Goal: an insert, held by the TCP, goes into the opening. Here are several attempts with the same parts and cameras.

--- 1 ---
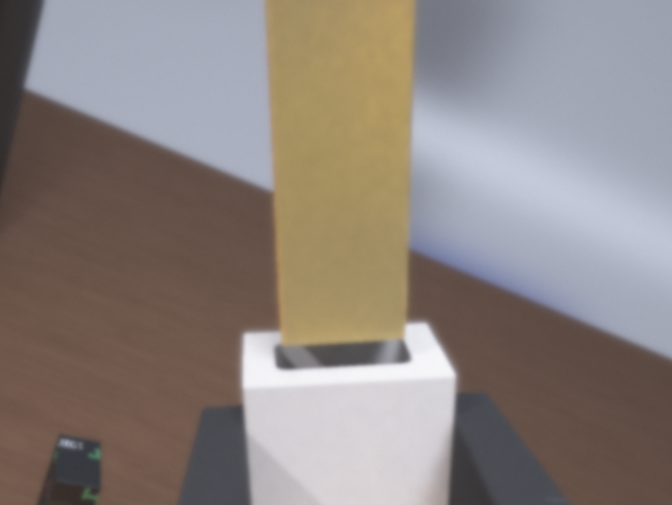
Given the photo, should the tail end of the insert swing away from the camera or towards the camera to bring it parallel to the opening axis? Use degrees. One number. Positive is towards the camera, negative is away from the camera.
0
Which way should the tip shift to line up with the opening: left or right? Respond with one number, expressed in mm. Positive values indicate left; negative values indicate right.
0
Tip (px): (341, 331)
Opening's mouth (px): (341, 353)
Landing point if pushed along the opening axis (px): (341, 353)

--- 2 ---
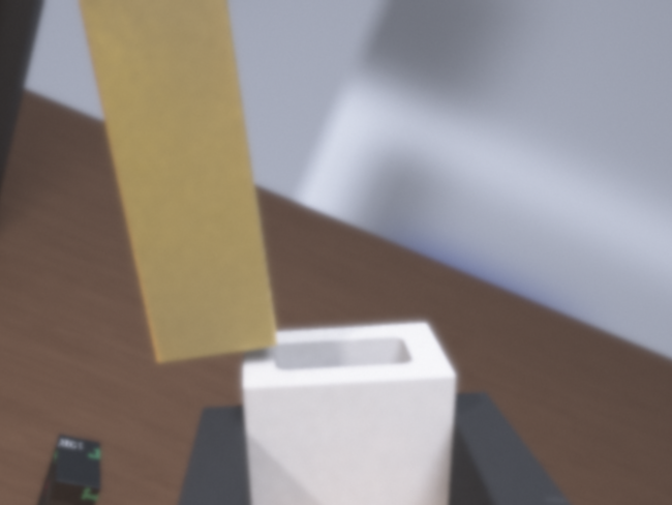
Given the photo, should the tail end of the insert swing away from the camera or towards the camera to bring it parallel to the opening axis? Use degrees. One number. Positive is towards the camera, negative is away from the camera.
2
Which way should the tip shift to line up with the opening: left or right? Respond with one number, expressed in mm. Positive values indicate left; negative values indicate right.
-12
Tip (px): (217, 344)
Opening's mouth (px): (341, 353)
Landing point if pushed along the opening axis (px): (219, 359)

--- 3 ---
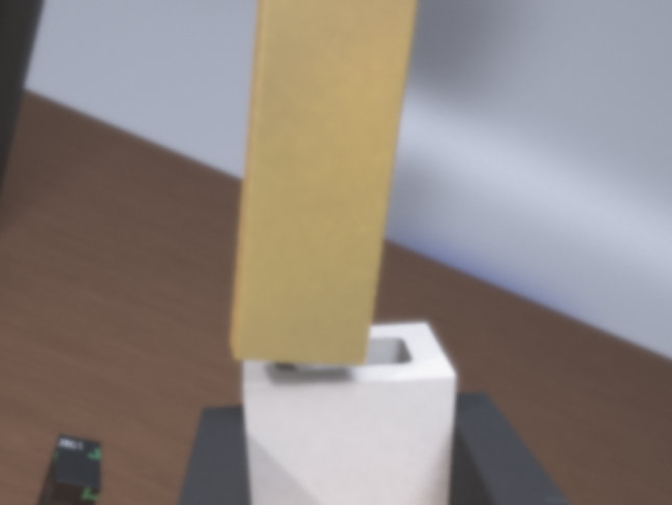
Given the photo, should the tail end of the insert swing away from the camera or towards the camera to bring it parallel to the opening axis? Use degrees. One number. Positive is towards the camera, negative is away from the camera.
6
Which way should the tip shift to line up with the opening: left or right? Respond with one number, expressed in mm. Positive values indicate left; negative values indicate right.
-4
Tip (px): (296, 353)
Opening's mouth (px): (341, 353)
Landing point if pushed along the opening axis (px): (297, 381)

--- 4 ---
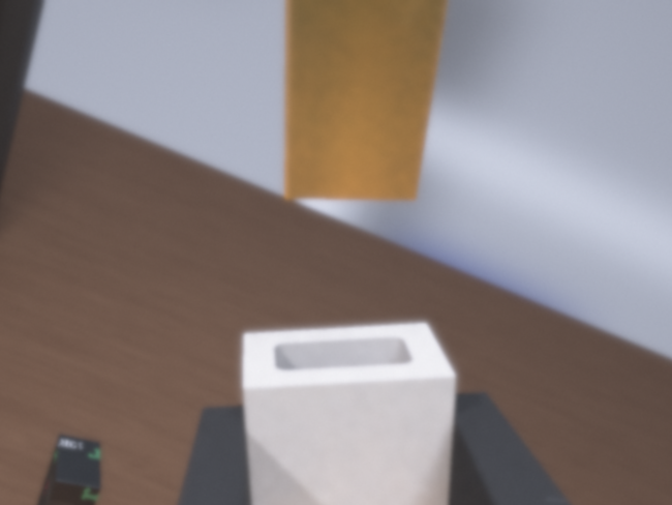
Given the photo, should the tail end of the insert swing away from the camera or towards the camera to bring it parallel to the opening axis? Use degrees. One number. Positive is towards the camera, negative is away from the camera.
-22
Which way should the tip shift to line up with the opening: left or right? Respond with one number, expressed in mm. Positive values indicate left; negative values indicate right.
1
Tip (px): (349, 183)
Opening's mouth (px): (341, 353)
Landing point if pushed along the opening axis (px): (350, 347)

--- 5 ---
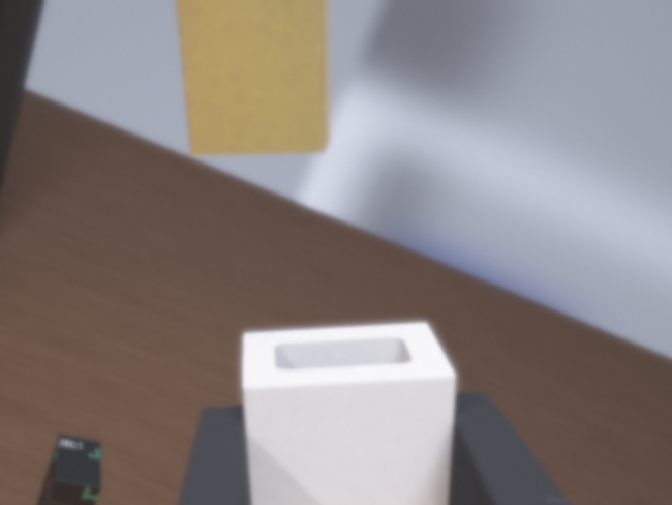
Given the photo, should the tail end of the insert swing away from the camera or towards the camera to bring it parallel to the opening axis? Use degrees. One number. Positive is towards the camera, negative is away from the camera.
-2
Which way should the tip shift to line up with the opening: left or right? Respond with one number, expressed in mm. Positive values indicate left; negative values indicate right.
-7
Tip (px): (260, 148)
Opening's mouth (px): (341, 353)
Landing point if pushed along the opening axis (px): (272, 354)
